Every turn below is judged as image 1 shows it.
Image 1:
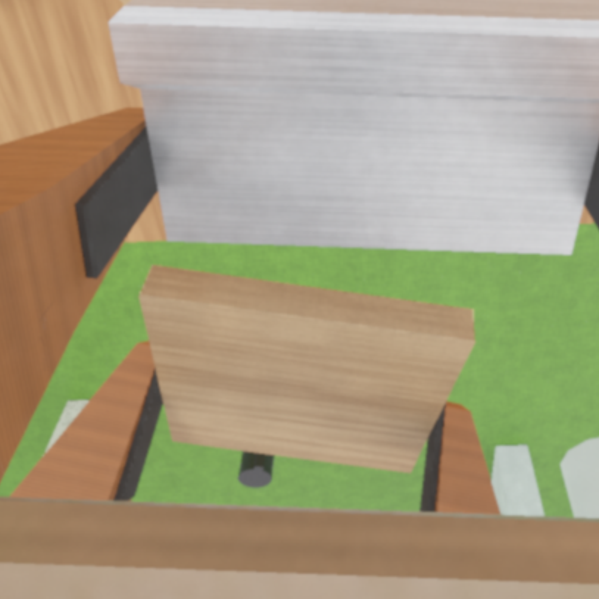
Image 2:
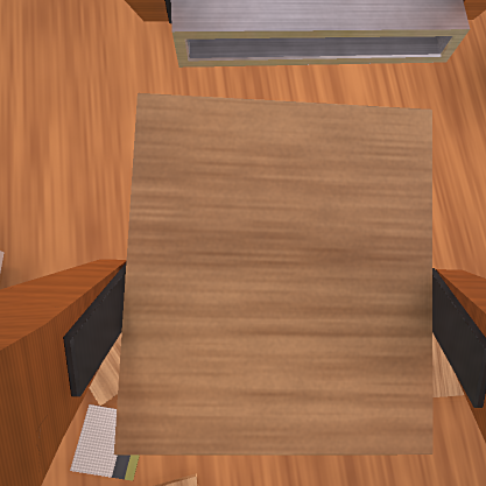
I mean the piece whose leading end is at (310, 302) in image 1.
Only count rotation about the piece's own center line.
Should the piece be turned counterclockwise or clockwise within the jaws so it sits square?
clockwise
